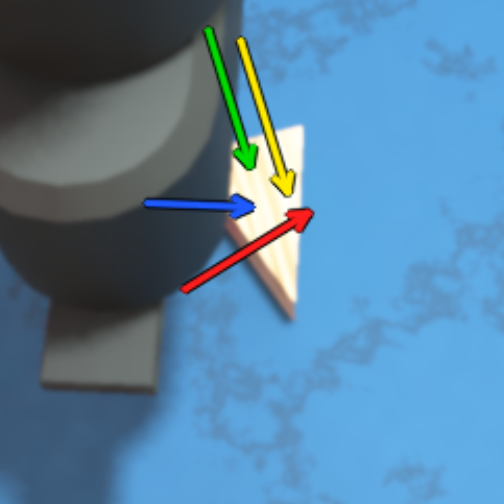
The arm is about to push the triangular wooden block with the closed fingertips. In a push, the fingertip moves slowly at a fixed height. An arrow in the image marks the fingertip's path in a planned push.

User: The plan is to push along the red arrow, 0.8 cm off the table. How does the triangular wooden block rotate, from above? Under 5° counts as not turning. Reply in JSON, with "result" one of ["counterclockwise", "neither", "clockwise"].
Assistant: {"result": "counterclockwise"}
